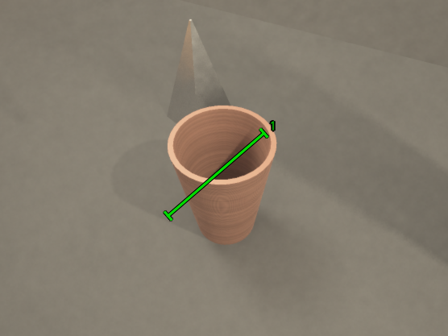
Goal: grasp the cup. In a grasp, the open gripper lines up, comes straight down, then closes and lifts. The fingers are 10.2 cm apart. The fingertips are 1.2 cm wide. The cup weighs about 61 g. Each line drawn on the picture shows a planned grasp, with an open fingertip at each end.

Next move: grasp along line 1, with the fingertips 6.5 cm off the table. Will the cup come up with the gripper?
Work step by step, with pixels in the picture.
Open fingertips: (168, 215) and (263, 133)
Way in: clear.
The fingers overlap it by 3.3 cm from their tips.
Width at the pads: 6.9 cm
Once gripped, the pads press on it head-on.
Weight: about 61 g
Center of mass: (224, 187), 0.4 cm horizontally from the middle of where it's gripped
The pads can hold that.
Answer: Yes.
